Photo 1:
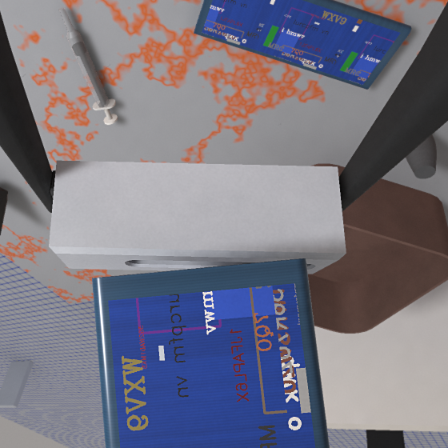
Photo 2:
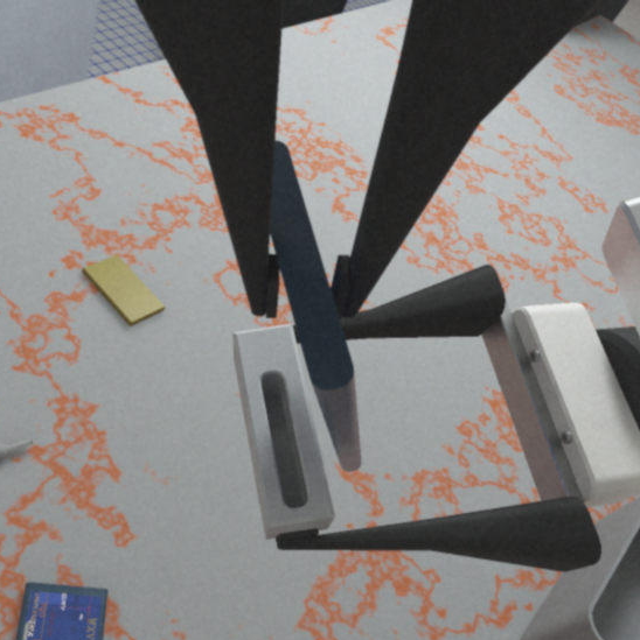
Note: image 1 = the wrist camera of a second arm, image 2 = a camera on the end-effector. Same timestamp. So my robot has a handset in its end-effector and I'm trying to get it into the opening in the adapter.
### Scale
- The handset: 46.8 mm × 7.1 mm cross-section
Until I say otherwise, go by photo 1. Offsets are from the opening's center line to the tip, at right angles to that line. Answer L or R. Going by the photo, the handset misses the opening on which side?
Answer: L
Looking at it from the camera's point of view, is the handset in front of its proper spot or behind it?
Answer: front
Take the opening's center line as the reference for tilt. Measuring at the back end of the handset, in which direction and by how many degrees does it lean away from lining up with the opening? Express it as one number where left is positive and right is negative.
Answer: -5°
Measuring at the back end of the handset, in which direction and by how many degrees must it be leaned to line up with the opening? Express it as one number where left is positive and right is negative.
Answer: +5°
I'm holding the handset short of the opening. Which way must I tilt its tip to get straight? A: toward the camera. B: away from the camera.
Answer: B
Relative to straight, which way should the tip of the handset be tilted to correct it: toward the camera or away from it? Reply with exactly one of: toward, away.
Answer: away
